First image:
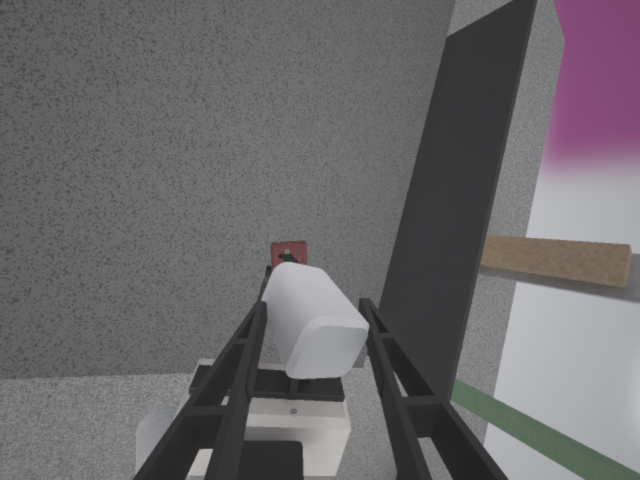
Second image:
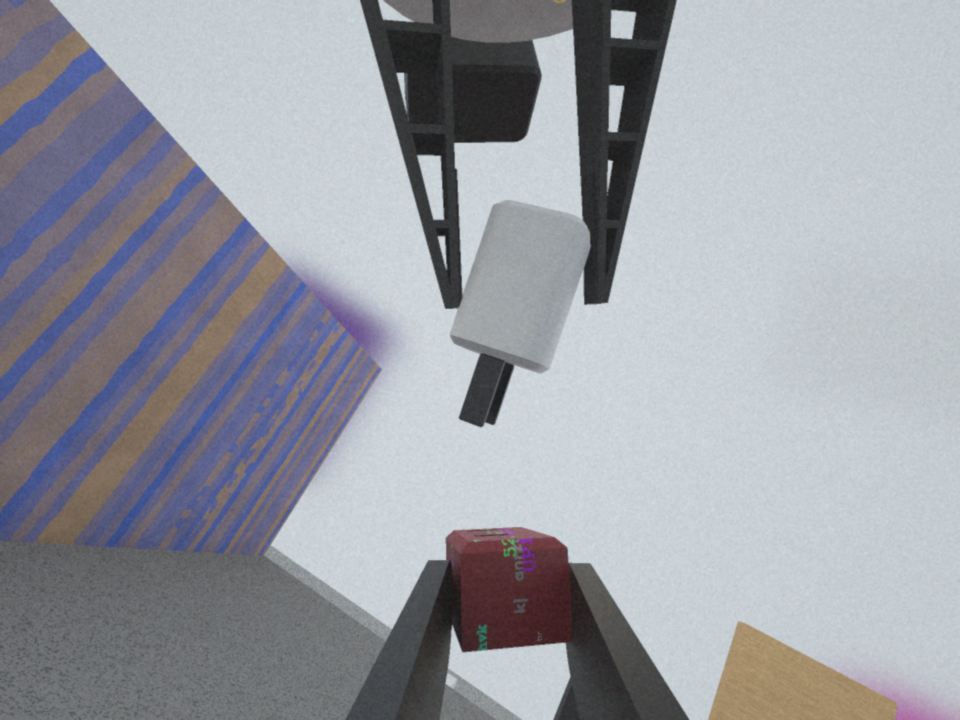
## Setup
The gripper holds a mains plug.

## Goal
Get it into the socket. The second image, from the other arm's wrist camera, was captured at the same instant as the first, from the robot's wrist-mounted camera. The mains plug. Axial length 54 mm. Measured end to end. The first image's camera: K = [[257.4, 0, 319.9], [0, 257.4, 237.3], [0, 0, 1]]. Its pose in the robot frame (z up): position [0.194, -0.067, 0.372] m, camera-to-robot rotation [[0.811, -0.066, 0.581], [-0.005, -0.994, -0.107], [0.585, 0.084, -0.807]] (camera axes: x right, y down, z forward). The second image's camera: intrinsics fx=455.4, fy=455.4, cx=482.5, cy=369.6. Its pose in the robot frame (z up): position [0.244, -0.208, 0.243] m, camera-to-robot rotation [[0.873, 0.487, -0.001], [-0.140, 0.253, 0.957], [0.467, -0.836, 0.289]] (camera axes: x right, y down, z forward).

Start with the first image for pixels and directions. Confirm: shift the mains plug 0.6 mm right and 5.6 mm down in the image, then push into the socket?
Not yet. Swing the mains plug's rear end 18.2° left and 16.9° up in the image, pivoting on its leading end. Twist it 22.4° counterclockwise, as seen from its rear end. Then make that move, and guide it straight in.
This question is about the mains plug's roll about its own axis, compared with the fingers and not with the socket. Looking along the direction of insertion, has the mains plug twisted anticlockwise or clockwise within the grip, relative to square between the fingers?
clockwise
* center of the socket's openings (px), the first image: (285, 267)
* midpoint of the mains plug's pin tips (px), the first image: (282, 267)
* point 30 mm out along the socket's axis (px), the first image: (283, 281)
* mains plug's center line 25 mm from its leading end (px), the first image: (300, 298)
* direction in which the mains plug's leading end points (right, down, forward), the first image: [-0.40, -0.38, 0.83]
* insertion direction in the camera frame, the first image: [-0.10, -0.11, 0.99]
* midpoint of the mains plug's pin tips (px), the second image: (477, 422)
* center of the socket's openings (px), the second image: (486, 532)
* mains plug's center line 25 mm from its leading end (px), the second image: (508, 329)
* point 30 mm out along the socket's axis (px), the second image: (482, 403)
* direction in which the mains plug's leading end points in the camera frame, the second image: [-0.32, 0.95, 0.01]
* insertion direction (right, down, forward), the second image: [0.03, 0.97, -0.25]
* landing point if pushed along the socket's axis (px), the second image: (480, 530)
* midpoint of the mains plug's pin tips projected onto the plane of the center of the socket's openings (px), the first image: (284, 257)
